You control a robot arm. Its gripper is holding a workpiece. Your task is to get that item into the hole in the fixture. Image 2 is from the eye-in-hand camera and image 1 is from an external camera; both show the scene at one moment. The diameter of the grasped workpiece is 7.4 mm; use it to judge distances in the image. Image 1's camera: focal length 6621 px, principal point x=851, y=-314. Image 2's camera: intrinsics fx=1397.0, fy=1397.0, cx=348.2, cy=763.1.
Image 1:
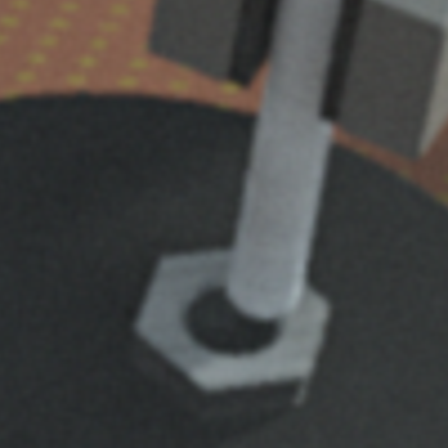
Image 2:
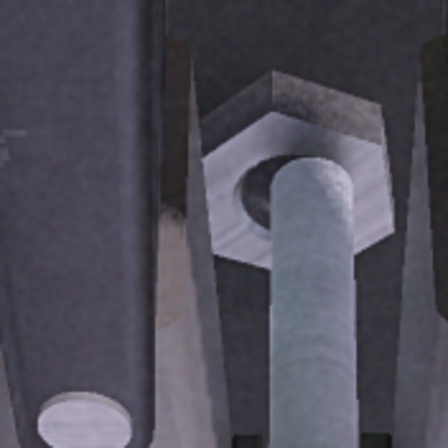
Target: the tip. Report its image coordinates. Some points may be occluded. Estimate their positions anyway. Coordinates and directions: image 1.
x=263, y=290
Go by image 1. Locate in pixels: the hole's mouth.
x=232, y=316
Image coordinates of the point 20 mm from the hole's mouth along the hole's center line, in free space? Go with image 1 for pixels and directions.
x=257, y=188
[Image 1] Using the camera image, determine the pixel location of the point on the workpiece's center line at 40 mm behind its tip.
x=313, y=27
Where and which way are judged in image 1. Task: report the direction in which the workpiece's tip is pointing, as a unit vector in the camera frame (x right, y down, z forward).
[-0.18, 0.72, 0.67]
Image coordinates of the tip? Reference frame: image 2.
x=312, y=189
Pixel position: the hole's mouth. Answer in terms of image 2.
x=292, y=201
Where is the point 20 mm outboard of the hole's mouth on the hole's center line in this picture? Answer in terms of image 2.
x=293, y=372
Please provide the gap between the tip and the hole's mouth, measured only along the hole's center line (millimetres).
1.9 mm
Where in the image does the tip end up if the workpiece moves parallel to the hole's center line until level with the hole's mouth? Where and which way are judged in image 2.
x=311, y=174
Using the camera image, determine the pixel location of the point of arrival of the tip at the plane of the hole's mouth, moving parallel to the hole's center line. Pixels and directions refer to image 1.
x=261, y=302
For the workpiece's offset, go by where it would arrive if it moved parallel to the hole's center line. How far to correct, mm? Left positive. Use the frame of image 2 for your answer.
1.8 mm
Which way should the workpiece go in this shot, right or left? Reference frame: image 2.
It should go left.
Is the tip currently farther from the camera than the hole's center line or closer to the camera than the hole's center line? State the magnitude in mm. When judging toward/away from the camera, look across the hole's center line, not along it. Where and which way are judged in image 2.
Closer, 3.3 mm
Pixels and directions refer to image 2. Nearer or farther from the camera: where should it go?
farther
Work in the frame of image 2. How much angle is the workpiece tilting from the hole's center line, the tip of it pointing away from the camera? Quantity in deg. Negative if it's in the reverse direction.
0
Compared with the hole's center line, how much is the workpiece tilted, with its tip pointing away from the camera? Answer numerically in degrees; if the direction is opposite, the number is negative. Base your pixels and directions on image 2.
0
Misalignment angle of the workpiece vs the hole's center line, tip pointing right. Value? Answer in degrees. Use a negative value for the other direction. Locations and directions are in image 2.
0
